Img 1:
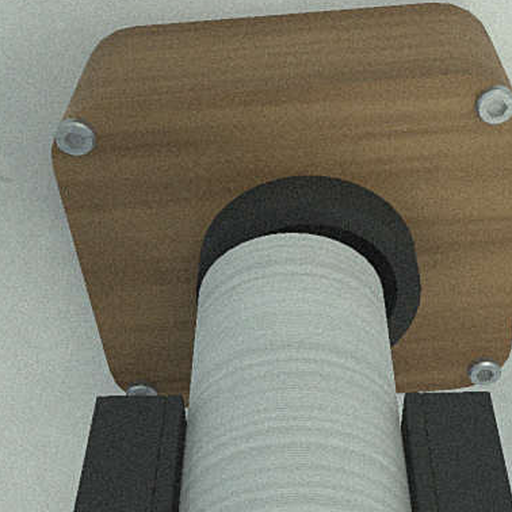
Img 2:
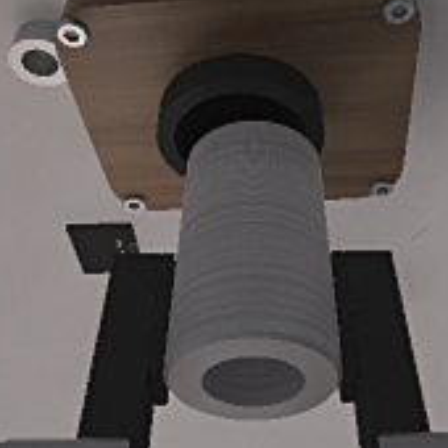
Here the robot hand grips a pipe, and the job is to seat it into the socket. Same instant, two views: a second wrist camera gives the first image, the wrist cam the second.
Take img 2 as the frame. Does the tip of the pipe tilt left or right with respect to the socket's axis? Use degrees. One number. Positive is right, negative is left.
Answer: 1

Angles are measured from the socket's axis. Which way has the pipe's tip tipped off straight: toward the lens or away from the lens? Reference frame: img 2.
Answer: Away from the lens, by 5°.

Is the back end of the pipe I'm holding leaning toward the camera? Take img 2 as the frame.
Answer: Yes.

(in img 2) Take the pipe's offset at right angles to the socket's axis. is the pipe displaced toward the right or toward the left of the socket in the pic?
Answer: toward the right

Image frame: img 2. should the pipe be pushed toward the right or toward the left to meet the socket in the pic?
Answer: toward the left

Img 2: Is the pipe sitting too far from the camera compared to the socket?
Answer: Yes

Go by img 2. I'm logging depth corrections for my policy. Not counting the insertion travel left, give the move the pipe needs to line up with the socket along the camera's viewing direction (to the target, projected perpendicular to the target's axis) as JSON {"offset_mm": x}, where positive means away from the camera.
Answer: {"offset_mm": -4}
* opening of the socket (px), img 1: (308, 295)
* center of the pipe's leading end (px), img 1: (291, 302)
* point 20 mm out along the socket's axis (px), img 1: (310, 381)
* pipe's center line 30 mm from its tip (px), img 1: (294, 458)
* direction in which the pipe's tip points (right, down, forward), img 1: [-0.03, -0.62, 0.78]
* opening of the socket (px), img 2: (240, 141)
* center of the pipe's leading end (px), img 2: (254, 170)
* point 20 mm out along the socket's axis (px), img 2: (240, 212)
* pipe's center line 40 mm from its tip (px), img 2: (253, 331)
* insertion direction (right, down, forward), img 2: [-0.02, -0.70, 0.71]
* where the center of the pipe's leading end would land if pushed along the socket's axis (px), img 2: (253, 151)
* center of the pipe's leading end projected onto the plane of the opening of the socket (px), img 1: (291, 279)
